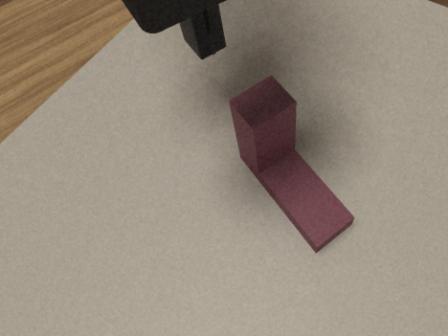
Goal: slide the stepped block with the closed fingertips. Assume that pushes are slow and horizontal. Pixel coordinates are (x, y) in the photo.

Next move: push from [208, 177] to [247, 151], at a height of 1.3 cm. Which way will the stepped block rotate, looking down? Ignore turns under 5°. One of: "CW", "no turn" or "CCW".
CW
